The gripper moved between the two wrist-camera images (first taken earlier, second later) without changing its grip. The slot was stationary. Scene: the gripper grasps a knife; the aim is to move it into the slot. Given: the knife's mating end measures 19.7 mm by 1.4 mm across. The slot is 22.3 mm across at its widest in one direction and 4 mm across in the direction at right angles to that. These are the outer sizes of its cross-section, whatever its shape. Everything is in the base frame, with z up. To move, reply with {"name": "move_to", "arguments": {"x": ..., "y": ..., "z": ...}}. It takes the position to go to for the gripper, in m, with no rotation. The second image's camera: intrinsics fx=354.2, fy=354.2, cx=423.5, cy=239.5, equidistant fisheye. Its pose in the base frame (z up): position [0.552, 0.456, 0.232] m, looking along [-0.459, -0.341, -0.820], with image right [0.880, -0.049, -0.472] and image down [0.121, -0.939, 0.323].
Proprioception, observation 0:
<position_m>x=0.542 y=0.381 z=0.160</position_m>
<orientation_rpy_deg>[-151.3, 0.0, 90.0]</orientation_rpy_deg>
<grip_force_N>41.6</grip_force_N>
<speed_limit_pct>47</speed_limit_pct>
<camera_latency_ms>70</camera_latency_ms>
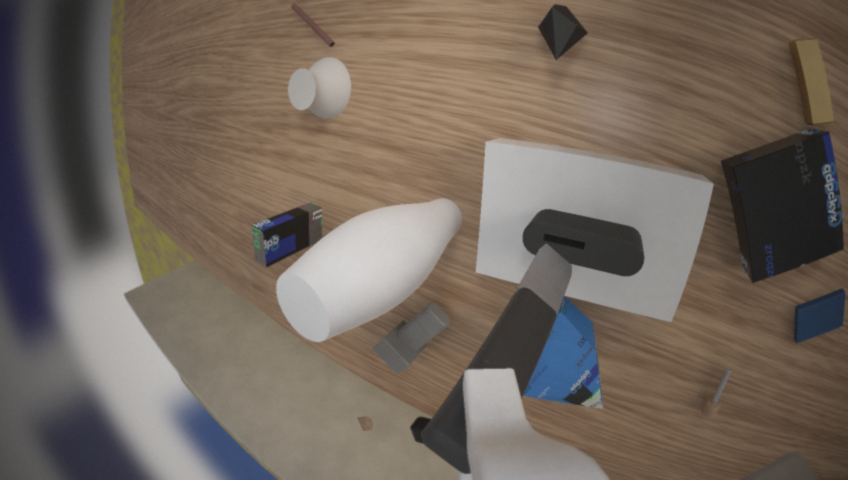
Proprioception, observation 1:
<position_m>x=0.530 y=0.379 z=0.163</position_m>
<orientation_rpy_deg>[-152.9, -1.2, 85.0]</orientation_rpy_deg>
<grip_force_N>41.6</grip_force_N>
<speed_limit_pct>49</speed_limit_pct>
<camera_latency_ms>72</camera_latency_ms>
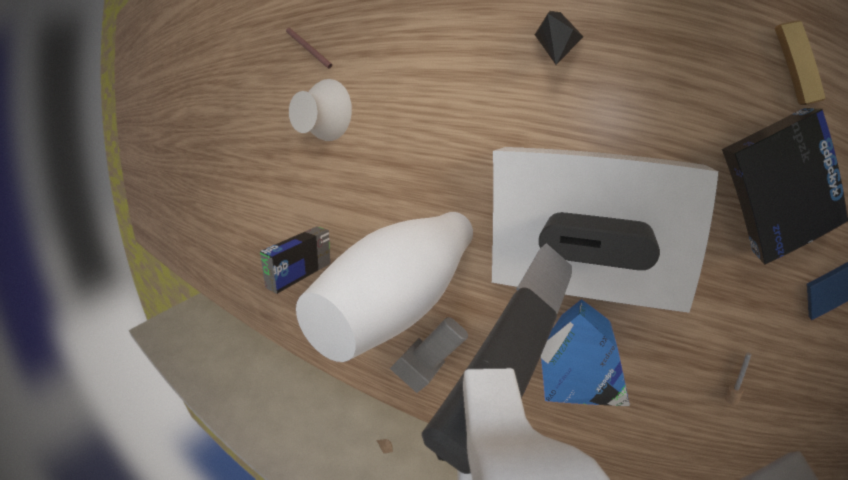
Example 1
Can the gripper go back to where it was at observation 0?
{"name": "move_to", "arguments": {"x": 0.542, "y": 0.381, "z": 0.160}}

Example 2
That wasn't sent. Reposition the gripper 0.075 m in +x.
{"name": "move_to", "arguments": {"x": 0.605, "y": 0.379, "z": 0.163}}
